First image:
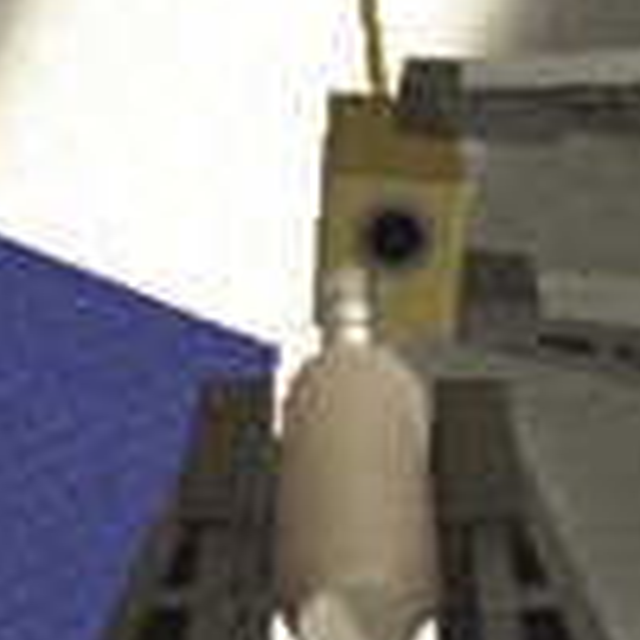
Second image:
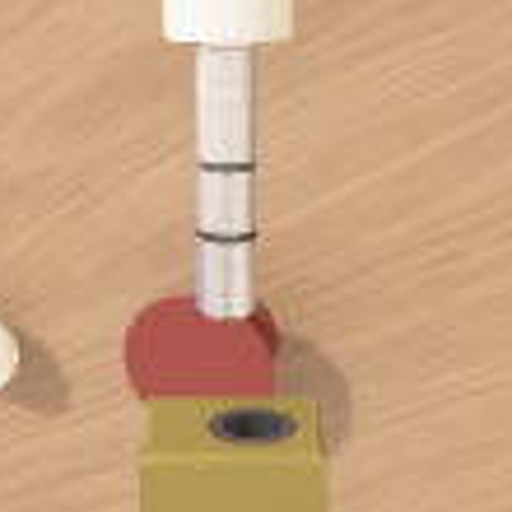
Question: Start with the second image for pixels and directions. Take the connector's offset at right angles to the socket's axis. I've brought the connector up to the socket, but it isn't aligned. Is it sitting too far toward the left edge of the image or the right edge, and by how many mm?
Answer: The left edge, 2.7 mm
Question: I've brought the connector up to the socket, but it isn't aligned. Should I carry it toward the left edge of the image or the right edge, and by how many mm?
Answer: The right edge, 2.7 mm
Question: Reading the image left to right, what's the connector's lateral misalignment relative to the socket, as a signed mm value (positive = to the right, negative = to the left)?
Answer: -2.7 mm
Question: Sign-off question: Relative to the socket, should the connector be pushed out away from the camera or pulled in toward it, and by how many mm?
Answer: In toward the camera, 4.8 mm
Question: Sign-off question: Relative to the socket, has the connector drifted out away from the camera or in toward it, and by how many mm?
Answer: Out away from the camera, 4.8 mm
